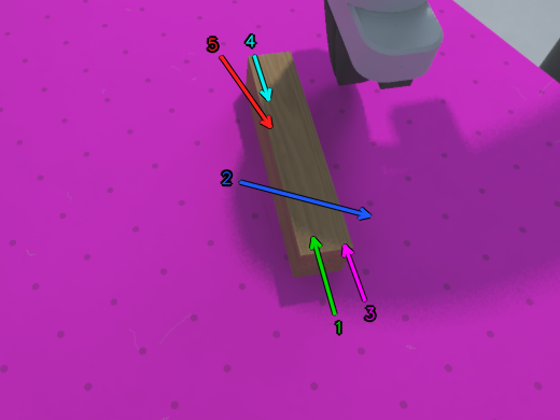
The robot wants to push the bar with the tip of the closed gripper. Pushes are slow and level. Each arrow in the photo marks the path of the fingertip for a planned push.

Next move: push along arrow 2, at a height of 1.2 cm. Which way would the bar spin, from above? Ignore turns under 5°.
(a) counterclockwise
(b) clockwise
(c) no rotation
a

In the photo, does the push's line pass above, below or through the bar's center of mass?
Below it

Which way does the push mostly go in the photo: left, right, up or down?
right
